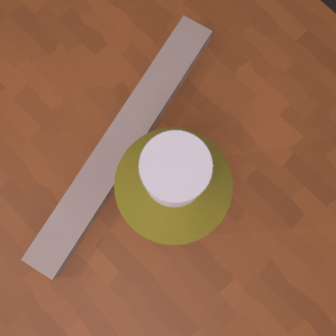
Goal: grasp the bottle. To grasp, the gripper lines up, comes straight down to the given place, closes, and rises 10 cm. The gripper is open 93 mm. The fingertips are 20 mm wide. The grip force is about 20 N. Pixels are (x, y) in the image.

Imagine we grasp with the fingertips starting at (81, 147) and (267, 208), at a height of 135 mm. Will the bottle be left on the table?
No.
